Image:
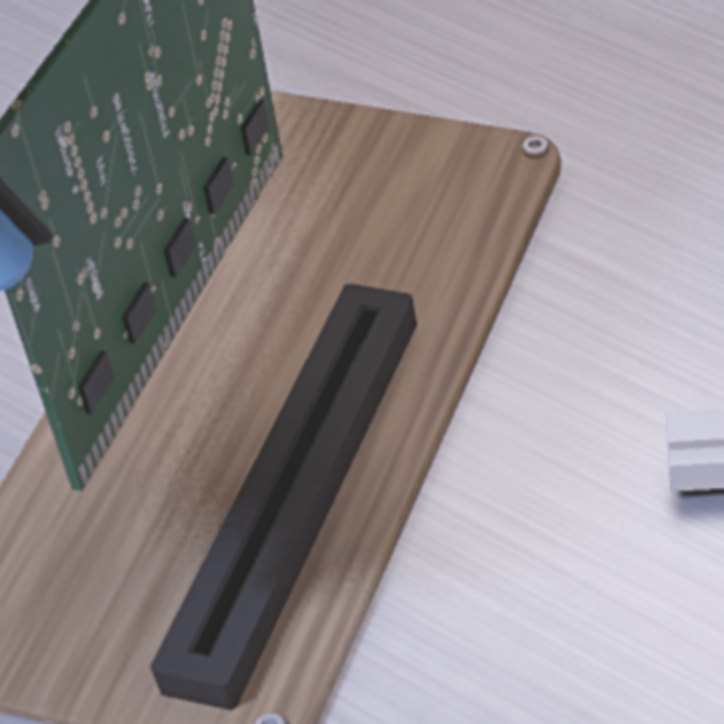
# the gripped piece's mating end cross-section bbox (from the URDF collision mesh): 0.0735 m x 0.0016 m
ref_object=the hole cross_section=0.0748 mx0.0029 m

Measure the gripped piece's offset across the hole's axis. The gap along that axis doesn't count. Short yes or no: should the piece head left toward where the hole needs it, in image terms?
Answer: No
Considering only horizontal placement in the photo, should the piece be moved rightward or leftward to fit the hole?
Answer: It should be moved rightward.
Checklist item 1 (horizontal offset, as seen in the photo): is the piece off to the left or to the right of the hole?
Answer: Left
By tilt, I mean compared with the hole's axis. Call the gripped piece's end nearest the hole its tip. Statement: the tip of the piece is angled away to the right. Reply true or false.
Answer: false
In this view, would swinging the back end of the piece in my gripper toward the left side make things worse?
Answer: No
